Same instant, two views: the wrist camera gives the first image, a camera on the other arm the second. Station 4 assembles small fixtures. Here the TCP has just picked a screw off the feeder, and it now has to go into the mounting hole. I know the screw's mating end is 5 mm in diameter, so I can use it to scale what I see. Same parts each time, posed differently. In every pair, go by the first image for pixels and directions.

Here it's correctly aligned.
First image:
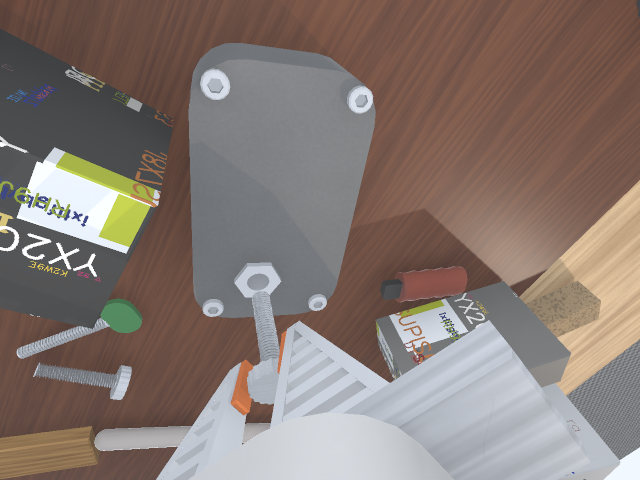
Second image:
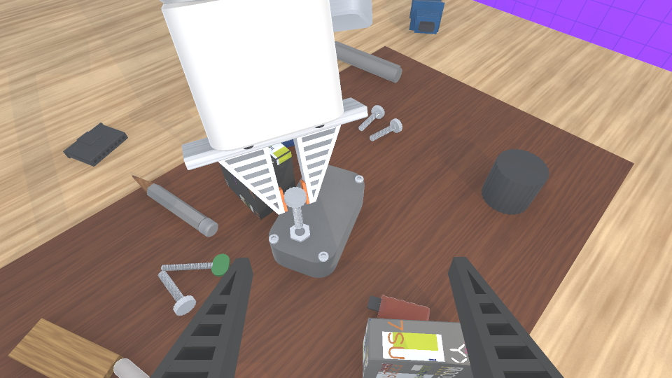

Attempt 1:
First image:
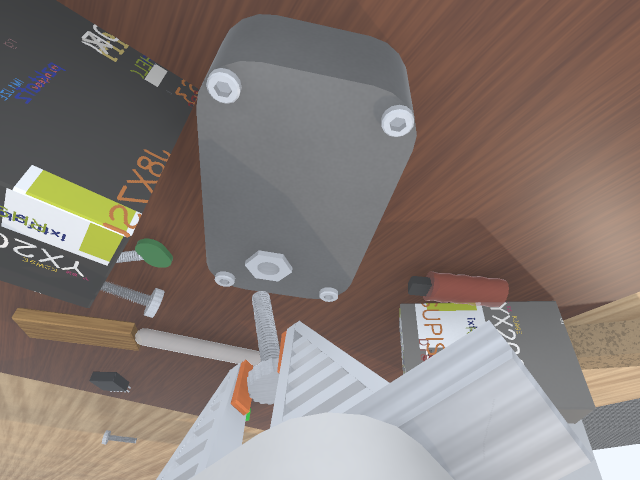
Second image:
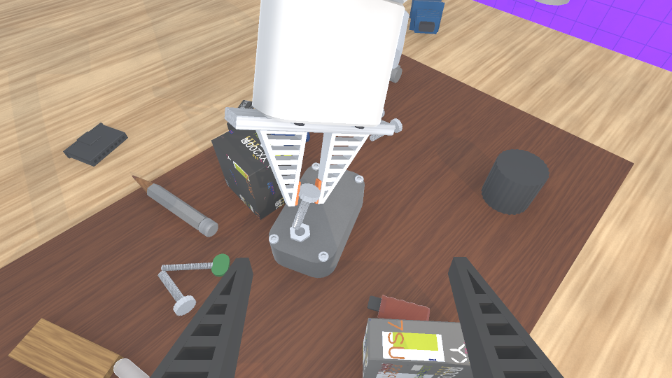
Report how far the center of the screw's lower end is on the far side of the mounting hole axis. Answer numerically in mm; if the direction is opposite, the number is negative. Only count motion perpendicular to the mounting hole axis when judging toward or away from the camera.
2.4
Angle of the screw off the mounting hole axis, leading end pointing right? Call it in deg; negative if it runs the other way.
-13
